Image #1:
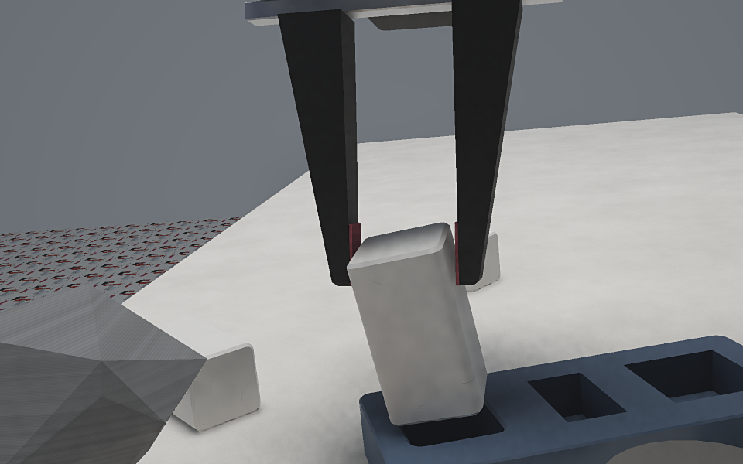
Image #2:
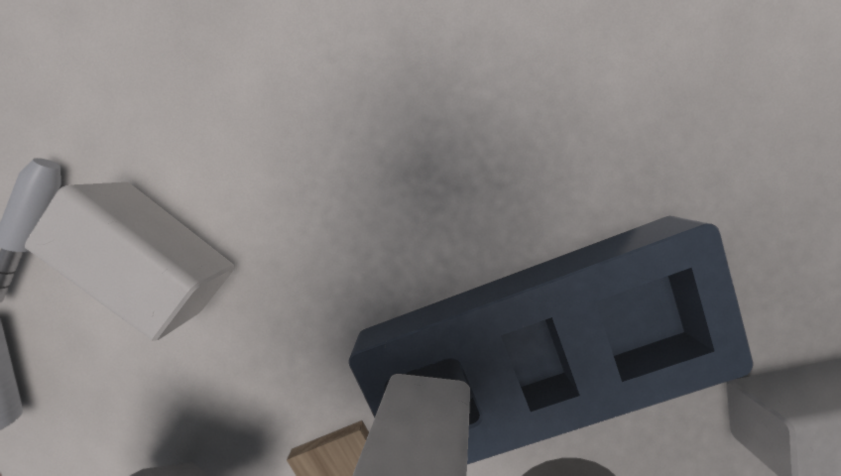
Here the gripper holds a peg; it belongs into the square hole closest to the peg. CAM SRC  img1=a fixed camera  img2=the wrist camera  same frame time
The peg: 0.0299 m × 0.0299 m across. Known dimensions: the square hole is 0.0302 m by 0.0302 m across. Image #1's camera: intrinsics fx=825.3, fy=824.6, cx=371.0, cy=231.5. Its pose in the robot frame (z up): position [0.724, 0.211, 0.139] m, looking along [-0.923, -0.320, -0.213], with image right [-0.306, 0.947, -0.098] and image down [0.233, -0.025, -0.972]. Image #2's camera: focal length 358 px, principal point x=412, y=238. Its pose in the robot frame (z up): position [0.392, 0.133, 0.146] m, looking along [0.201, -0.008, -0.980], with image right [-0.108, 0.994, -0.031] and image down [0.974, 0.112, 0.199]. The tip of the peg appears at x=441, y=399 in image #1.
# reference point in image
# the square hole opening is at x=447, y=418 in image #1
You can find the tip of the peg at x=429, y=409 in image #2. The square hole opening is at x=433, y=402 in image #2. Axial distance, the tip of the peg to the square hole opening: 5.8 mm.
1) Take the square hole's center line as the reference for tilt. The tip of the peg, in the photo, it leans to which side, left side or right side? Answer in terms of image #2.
right
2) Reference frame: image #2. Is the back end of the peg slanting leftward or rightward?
It slants leftward.
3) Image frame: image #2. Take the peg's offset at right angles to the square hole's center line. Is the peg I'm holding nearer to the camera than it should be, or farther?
It's nearer than it should be.
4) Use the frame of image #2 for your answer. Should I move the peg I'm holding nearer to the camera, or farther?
I should move it farther.
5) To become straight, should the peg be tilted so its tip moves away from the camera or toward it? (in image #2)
It should be tilted so its tip moves away from the camera.
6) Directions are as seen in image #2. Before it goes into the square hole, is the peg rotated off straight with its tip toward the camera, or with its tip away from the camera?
It's rotated with its tip toward the camera.
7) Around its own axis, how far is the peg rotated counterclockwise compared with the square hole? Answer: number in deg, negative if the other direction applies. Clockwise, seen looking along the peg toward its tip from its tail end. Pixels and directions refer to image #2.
-22.3
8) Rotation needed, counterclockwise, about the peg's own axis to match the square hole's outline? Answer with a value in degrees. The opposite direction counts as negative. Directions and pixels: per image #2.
22.3
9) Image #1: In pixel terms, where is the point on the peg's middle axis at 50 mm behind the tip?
x=402, y=257
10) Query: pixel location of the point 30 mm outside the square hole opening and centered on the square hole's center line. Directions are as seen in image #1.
x=440, y=330
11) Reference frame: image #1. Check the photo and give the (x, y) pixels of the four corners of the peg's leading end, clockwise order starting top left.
x=407, y=386, x=485, y=374, x=479, y=414, x=393, y=426
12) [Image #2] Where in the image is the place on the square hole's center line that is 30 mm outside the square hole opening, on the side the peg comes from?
x=436, y=465
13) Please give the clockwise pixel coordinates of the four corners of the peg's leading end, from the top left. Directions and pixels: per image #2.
x=393, y=373, x=467, y=382, x=464, y=444, x=394, y=434
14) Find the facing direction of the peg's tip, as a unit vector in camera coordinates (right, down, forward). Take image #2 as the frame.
[0.18, -0.26, 0.95]
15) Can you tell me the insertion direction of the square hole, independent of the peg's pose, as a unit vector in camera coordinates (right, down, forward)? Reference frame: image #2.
[0.03, -0.20, 0.98]
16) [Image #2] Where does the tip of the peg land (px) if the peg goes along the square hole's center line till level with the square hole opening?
x=429, y=399
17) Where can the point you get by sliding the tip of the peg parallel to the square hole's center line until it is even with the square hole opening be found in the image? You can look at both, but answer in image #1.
x=442, y=416
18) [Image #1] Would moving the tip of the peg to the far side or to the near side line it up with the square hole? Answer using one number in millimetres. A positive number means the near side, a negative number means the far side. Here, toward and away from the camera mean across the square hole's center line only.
1.7
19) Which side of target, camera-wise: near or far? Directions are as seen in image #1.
Far.
